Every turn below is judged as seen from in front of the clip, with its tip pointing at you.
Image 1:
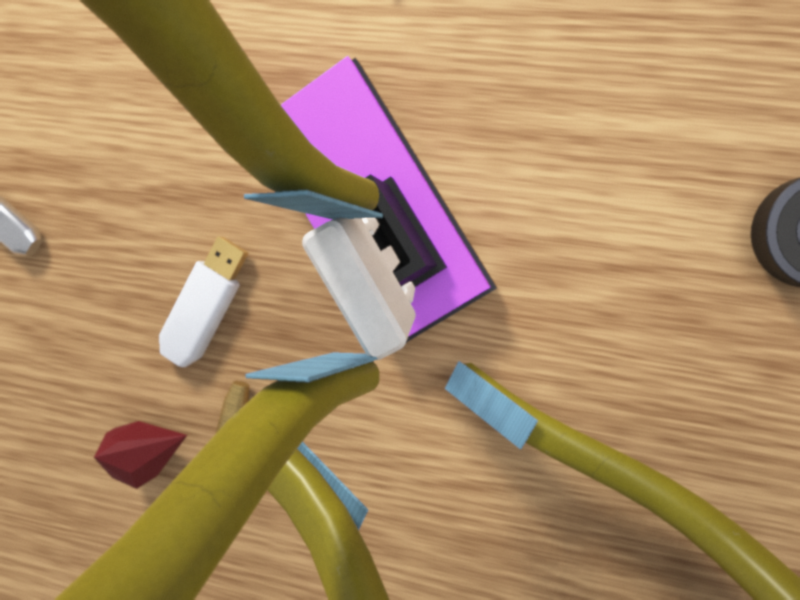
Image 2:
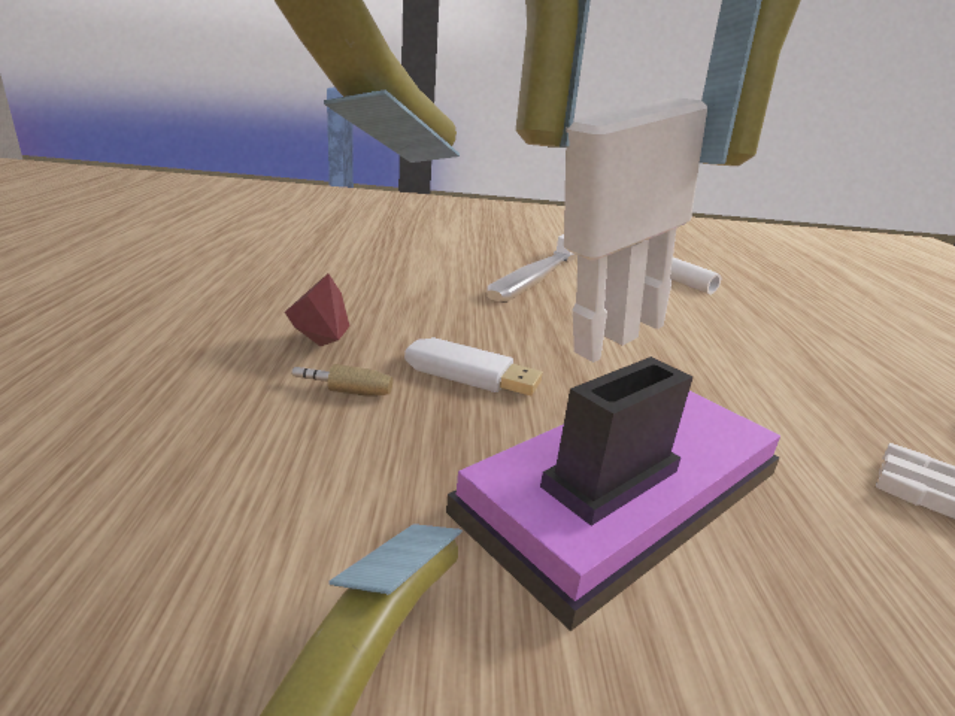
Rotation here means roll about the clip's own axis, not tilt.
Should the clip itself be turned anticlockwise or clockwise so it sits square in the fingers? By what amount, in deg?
anticlockwise, 28°
